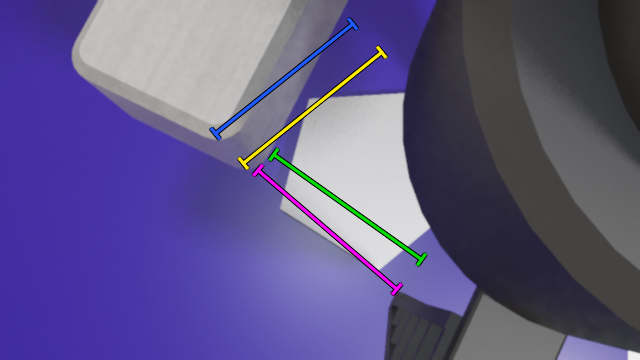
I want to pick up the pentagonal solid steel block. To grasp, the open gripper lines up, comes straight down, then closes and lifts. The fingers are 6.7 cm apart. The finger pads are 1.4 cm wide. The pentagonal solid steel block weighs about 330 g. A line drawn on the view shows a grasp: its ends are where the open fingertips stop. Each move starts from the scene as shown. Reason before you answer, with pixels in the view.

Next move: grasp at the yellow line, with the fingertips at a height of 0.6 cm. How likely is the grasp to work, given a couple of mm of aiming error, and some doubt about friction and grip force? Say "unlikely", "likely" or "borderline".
Open fingertips: (243, 163) and (381, 52)
Way in: clear.
The fingers overlap it by 0.8 cm from their tips.
They meet a corner or a slope.
That's too steep for friction to hold.
Answer: unlikely

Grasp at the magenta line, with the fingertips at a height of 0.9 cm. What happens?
Open fingertips: (258, 170) and (396, 289)
Way in: clear.
The fingers overlap it by 0.5 cm from their tips.
Width at the pads: 4.7 cm
Once gripped, the pads press on it about 20° from head-on.
Weight: about 330 g
Center of mass: (369, 175), 2.5 cm horizontally from the middle of where it's gripped
The pads can hold that.
Answer: It's held firmly, and lifts cleanly.

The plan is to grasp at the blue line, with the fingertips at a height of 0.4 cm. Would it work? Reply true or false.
Open fingertips: (215, 133) and (352, 24)
Way in: clear.
Between the pads: nothing. They close 0.7 cm to the side of it.
Answer: false
